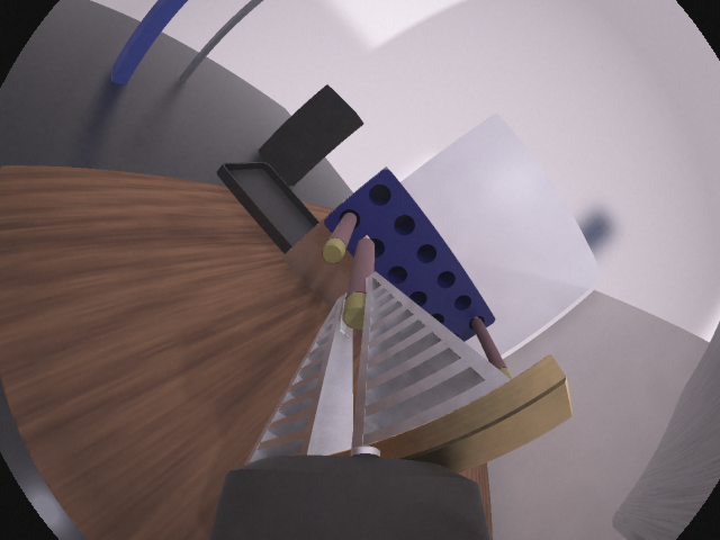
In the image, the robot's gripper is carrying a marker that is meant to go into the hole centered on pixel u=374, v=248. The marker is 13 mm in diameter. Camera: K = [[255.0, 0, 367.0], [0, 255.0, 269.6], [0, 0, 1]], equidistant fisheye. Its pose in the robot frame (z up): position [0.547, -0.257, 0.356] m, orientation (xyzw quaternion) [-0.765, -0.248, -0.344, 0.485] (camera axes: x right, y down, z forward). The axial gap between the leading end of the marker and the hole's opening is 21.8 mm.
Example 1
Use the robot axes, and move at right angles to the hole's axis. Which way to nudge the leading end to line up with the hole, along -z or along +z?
-z
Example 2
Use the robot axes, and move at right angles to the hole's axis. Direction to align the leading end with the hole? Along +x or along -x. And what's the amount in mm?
18 mm +x
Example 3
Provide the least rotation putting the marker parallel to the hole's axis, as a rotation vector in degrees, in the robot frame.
[0, 0, -1]
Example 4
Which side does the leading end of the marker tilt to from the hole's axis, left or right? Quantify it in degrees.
0.9° left
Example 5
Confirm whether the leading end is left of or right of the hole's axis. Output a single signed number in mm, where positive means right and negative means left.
-8
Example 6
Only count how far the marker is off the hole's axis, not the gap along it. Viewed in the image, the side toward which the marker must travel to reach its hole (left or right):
Right
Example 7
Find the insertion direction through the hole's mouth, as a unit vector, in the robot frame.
[0.00, 1.00, 0.00]
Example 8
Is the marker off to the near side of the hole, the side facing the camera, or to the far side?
near
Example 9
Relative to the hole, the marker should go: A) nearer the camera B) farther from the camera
B
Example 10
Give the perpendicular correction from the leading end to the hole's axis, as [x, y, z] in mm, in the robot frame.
[18.0, 0.0, -7.2]
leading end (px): (366, 235)
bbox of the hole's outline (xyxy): [364, 238, 384, 257]
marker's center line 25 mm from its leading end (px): (365, 245)
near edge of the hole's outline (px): (375, 238)
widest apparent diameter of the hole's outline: 21 px
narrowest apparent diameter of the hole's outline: 19 px
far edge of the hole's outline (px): (373, 257)
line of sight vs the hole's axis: 19.1°
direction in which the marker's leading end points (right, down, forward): [0.03, -0.41, 0.91]
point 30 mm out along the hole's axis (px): (373, 260)
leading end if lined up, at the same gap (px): (373, 256)
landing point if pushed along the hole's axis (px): (368, 229)
